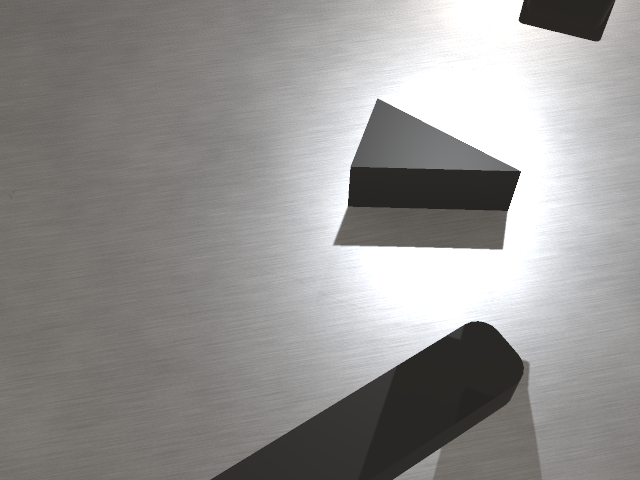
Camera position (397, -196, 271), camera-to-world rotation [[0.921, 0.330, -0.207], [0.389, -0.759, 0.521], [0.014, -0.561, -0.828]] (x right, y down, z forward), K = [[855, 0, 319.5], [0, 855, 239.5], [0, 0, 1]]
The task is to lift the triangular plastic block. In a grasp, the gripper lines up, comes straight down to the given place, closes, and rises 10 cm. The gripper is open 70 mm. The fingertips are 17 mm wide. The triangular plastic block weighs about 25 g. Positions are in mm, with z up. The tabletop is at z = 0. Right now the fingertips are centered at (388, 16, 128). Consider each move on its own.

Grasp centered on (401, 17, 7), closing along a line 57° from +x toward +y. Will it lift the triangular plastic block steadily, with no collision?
No

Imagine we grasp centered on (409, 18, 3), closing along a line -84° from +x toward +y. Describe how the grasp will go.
The fingers miss it, and close on air.

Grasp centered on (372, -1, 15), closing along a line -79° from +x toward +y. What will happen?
It's held firmly, and lifts cleanly.

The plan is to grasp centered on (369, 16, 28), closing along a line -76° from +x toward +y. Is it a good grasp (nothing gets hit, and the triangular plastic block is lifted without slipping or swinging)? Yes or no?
No

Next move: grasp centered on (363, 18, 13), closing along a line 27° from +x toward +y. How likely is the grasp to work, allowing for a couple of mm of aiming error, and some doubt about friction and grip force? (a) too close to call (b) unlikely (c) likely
a

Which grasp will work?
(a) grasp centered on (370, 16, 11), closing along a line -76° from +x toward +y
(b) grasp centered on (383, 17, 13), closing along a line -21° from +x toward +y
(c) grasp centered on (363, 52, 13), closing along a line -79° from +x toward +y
(a)

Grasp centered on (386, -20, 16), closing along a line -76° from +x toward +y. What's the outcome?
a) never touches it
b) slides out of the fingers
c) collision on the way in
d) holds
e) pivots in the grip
c
